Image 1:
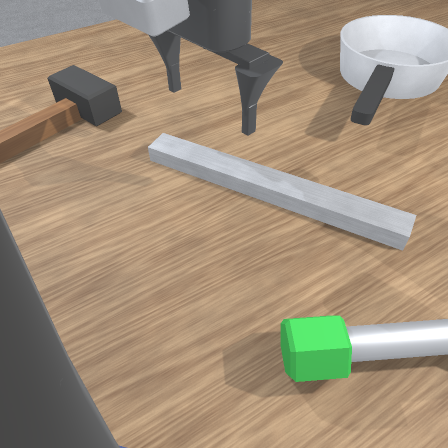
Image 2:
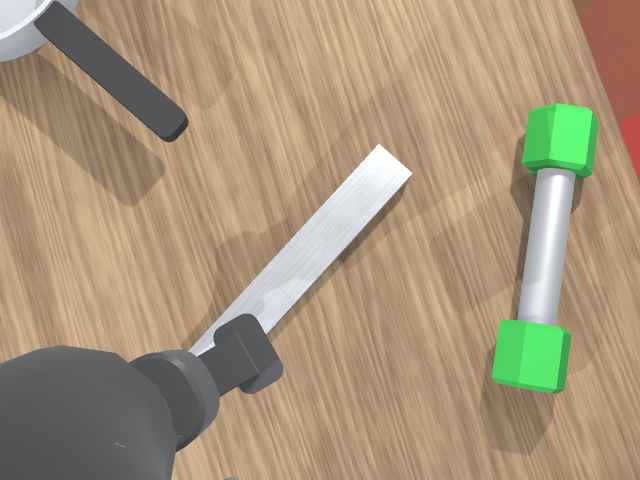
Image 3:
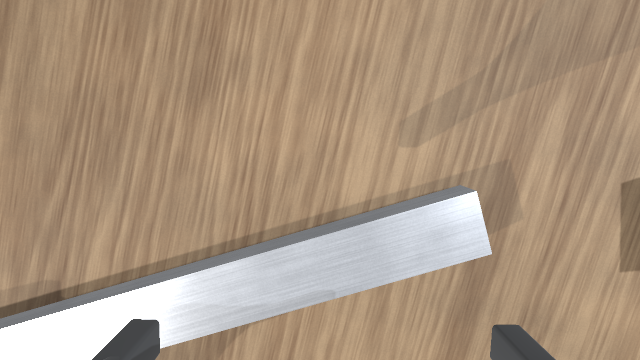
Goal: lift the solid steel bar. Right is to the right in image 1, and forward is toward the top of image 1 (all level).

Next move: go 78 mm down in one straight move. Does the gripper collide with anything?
Yes
